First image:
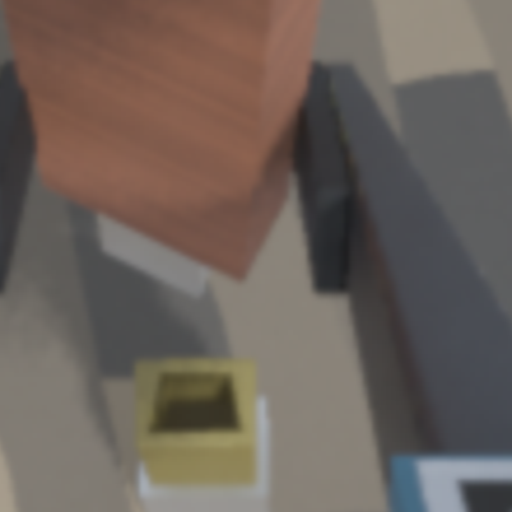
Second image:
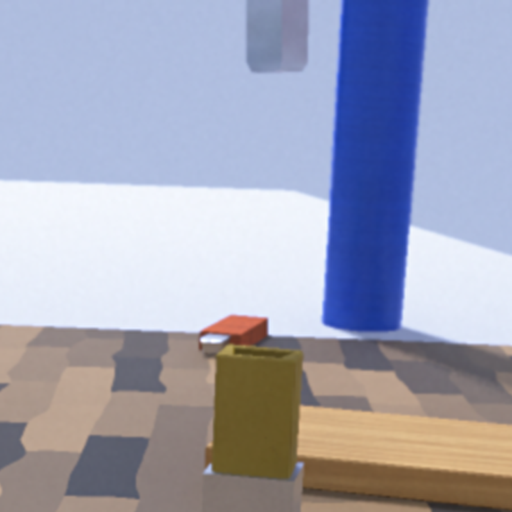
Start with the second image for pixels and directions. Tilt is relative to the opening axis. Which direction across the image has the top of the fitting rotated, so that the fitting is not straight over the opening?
Left
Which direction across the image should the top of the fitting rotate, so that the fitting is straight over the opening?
Right
